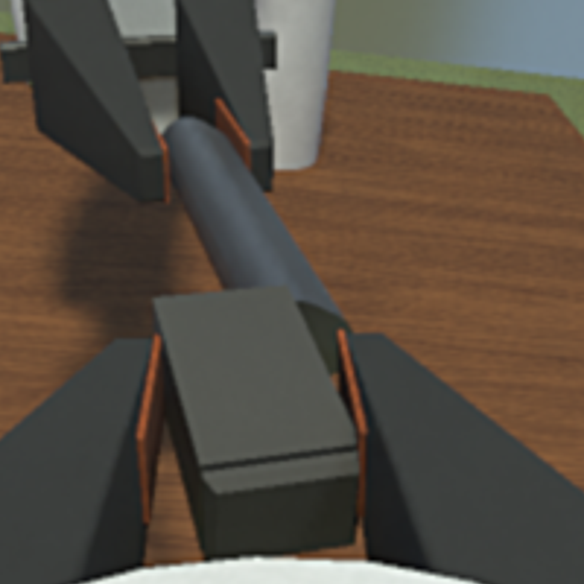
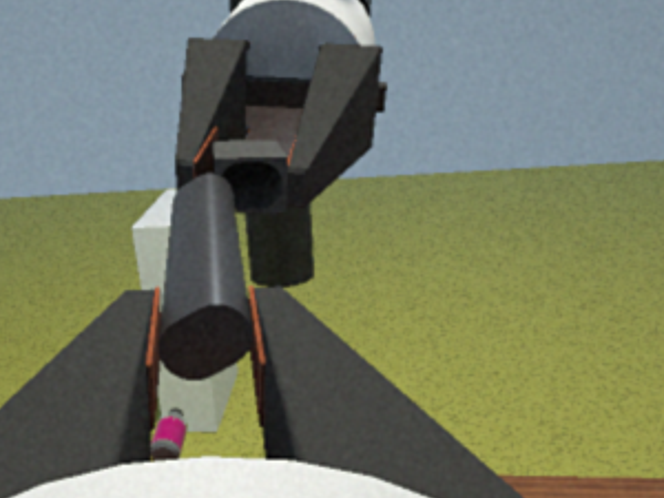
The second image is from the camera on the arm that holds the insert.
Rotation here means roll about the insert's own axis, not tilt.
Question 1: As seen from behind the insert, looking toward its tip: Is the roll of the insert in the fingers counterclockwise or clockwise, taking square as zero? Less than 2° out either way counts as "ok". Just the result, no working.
counterclockwise

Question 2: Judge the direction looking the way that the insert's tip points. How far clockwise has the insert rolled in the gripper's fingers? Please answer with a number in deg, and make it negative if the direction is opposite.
-31

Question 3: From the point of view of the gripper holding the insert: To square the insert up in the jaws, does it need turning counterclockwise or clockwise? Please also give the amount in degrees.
clockwise, 31°
